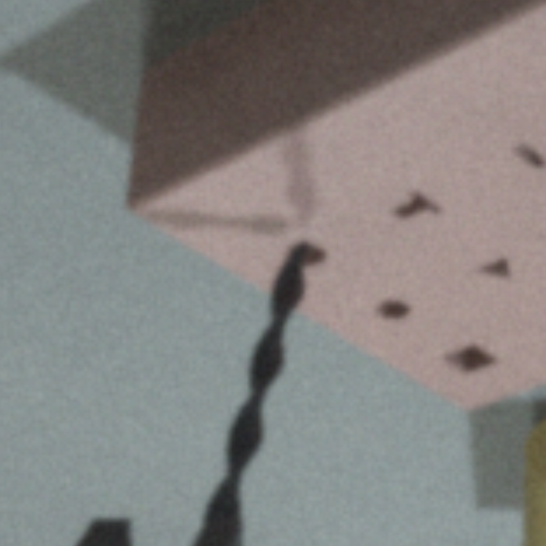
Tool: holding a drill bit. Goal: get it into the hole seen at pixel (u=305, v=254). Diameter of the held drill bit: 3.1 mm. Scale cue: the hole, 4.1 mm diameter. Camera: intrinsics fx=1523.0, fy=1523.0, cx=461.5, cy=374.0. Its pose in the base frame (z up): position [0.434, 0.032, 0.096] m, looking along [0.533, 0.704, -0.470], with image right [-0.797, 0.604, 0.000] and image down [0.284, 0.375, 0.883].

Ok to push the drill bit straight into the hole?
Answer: Not yet. Swing the drill bit's back end 11 degrees right, pivoting on its leading end. Shift the drill bit 4.6 mm away from the camera. Then push it straight in.

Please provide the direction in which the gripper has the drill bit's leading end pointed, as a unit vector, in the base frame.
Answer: [-0.13, 0.14, -0.98]

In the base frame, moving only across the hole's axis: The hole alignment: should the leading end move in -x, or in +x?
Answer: +x

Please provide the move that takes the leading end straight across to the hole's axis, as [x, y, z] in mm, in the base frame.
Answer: [2.9, 3.7, 0.0]

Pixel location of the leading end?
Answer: (300,247)

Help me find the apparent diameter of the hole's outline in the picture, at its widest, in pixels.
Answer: 42

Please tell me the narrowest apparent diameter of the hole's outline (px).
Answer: 22

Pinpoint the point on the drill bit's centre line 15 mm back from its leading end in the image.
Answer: (260,385)

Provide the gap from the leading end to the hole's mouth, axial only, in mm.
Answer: 2.2

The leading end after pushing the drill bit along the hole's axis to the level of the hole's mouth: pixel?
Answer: (302,228)
